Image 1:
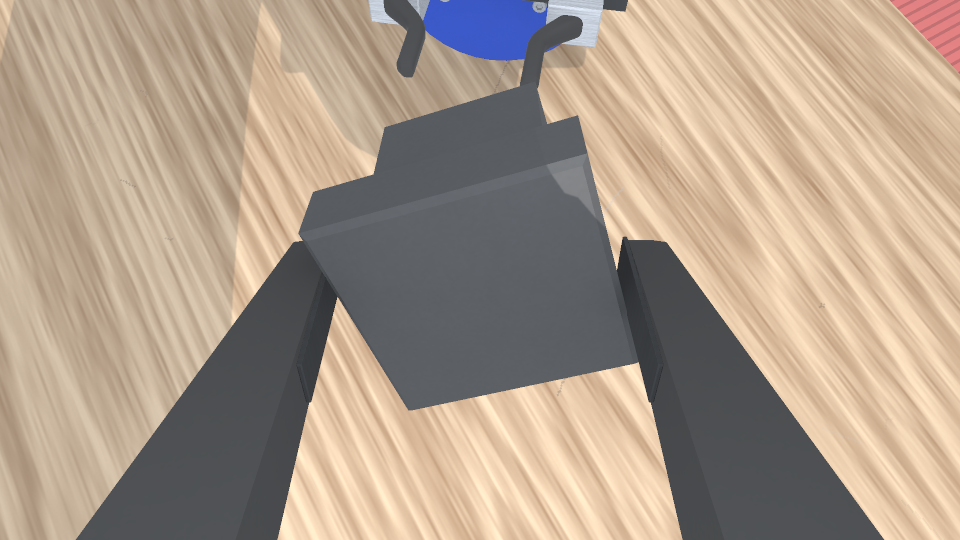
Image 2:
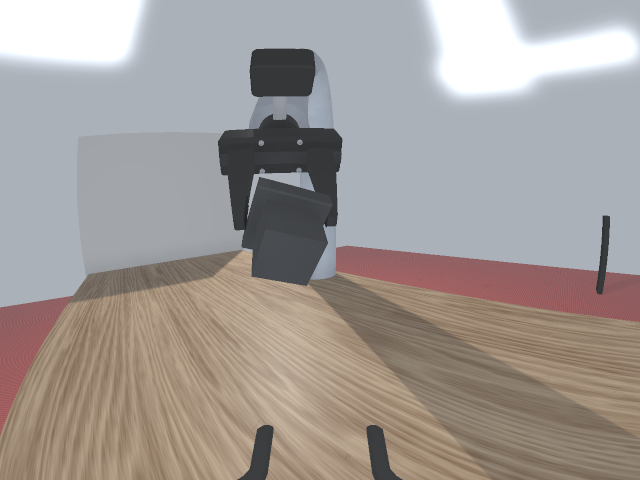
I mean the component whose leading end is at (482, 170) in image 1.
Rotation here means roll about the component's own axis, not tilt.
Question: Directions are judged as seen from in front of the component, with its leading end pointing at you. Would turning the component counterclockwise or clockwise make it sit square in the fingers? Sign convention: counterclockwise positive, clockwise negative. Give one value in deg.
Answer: +18
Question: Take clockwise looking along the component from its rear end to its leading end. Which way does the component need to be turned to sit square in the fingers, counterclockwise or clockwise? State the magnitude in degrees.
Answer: clockwise, 18 degrees
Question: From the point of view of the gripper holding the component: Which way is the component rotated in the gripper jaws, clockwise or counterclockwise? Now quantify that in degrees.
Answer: counterclockwise, 18 degrees
